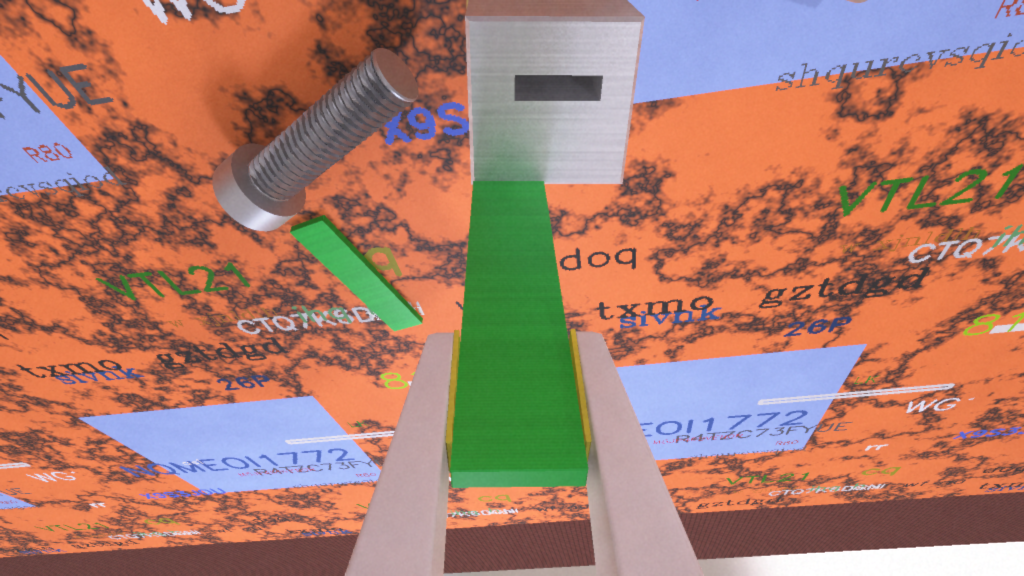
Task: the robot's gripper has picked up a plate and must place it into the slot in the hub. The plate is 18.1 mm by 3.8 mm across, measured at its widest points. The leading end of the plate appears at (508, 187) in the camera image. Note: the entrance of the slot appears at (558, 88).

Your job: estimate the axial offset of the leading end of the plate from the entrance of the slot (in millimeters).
0
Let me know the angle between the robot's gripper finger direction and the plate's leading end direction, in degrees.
5.3
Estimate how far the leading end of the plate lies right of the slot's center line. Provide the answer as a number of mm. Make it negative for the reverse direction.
-15
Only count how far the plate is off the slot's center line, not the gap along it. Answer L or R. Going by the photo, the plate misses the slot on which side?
L
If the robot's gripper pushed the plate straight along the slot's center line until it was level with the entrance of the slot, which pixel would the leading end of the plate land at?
(508, 187)
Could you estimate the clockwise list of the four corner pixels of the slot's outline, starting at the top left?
(514, 75), (603, 75), (600, 101), (514, 101)
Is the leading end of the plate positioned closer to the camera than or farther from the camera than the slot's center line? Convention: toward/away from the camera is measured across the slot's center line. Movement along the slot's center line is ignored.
farther
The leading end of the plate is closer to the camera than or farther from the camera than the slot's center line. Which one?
farther
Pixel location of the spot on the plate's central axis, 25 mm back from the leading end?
(510, 237)
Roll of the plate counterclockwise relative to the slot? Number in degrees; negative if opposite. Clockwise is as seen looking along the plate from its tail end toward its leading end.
-0.1
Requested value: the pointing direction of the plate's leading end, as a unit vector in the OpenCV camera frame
[-0.02, -0.59, 0.81]
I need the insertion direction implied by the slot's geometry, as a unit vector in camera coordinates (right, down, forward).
[-0.02, -0.59, 0.81]
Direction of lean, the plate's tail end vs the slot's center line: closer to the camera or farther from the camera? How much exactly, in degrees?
0.0°
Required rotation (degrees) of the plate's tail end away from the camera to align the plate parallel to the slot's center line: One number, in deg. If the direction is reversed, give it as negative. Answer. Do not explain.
0.0
